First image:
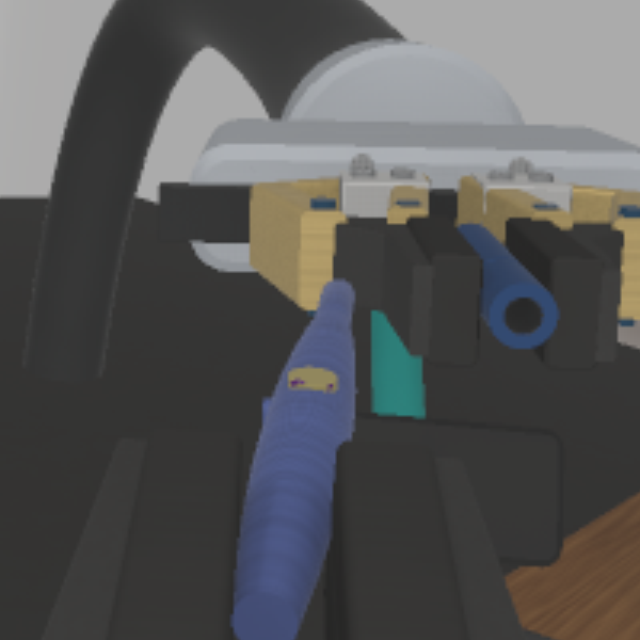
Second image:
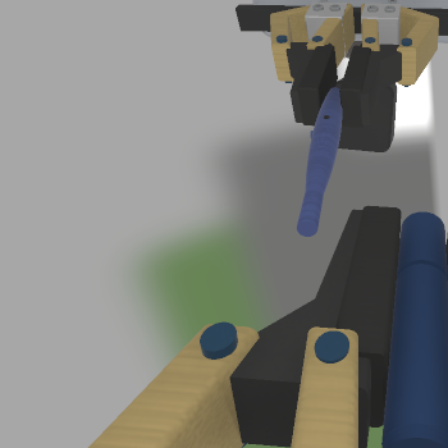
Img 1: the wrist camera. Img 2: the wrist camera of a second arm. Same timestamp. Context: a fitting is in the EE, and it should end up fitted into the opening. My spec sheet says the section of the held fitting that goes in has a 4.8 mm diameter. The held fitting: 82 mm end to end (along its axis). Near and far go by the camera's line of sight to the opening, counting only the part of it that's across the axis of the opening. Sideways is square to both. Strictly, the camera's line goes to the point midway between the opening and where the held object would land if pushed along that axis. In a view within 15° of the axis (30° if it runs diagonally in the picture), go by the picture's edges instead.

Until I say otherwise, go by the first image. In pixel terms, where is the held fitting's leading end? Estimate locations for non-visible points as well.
(338, 295)
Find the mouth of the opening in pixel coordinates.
(523, 316)
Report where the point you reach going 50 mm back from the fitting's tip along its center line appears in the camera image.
(306, 437)
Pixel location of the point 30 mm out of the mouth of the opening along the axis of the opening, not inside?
(580, 387)
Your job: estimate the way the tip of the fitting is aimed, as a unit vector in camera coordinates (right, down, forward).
[0.16, -0.21, 0.96]
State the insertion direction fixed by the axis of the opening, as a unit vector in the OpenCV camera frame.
[0.04, -0.19, 0.98]
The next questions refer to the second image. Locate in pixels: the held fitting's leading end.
(307, 229)
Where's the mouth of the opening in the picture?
(423, 229)
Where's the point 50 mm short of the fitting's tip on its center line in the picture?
(327, 129)
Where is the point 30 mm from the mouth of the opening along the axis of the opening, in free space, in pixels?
(424, 163)
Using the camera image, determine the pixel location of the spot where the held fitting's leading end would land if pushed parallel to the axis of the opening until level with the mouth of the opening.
(306, 230)
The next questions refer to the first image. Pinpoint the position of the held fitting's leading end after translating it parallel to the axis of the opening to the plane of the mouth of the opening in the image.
(338, 294)
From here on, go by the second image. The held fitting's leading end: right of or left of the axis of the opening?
Left
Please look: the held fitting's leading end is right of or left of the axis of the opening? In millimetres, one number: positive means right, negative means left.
-25.6
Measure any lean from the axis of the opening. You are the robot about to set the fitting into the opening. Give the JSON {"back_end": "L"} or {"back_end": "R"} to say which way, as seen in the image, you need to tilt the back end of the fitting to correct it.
{"back_end": "R"}
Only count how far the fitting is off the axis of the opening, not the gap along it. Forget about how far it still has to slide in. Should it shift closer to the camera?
Yes
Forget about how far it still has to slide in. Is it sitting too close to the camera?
No
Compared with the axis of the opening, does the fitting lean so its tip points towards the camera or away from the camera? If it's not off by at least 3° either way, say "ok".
ok
